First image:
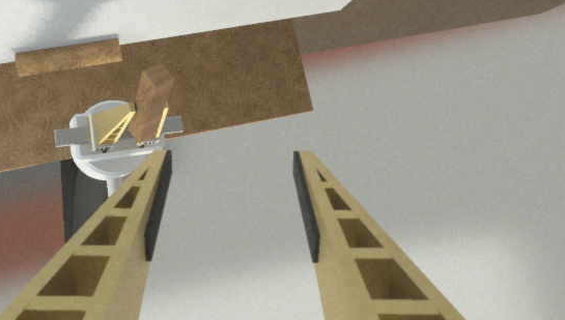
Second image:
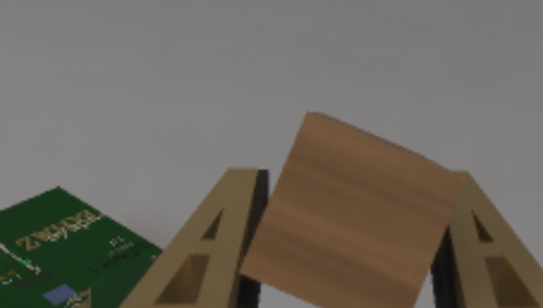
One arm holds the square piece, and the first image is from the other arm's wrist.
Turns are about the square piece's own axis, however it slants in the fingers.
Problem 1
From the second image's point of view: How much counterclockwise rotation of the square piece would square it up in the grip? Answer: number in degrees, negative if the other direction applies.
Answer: 23
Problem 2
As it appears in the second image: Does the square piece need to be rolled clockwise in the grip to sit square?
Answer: no
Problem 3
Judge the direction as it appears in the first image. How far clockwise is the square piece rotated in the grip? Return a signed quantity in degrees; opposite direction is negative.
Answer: -23
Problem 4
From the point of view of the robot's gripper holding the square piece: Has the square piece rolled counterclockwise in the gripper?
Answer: no
